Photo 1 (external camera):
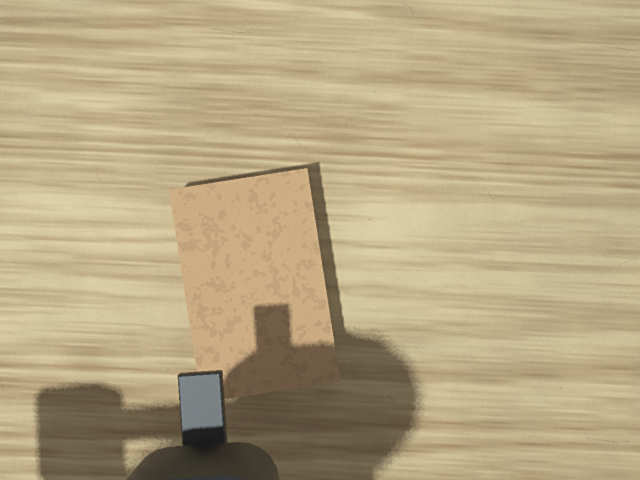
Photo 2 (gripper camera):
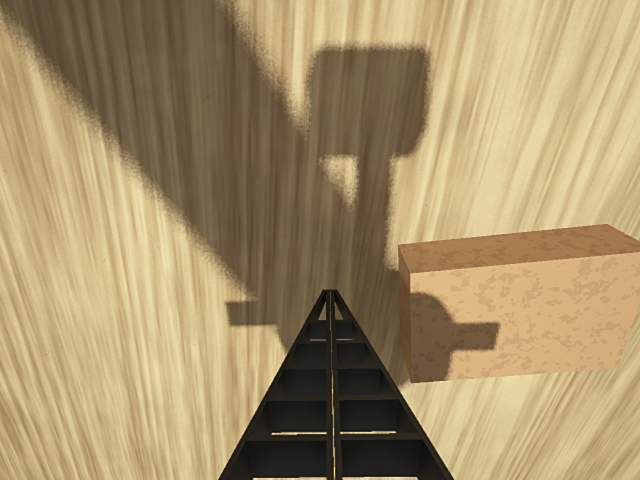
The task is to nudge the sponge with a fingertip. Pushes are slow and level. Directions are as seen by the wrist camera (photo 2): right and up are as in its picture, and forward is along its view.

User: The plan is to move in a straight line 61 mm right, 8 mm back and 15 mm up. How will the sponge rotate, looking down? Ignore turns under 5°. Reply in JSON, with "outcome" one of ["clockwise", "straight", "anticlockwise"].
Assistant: {"outcome": "clockwise"}
